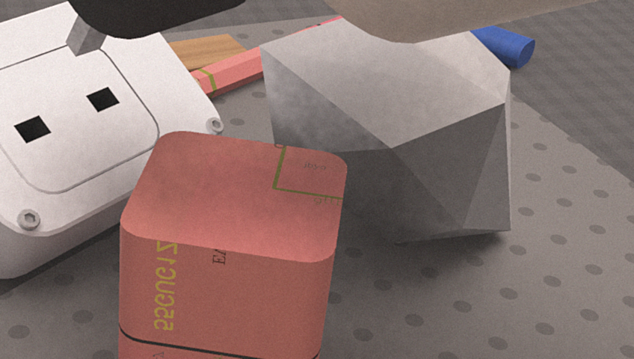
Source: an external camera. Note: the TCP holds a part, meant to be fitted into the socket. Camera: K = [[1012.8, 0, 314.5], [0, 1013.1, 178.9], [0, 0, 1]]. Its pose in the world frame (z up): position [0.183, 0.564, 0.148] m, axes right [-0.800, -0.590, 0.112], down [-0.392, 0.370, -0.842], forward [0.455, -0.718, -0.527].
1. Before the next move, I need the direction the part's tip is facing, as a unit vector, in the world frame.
[0.50, -0.07, -0.86]
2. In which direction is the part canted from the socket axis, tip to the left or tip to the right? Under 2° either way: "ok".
Right
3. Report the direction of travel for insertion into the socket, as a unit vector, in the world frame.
[0.56, 0.00, -0.83]
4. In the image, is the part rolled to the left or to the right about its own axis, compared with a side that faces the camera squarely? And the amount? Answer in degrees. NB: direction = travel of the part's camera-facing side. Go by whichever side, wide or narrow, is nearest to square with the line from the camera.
Left, 35°
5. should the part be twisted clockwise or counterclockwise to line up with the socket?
counterclockwise
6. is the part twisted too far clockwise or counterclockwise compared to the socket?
clockwise
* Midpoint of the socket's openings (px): (69, 113)
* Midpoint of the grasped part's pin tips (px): (123, 33)
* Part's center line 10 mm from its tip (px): (139, 4)
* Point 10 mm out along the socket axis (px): (85, 91)
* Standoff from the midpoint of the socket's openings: 32.7 mm
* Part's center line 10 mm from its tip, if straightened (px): (143, 6)
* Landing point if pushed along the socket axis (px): (67, 112)
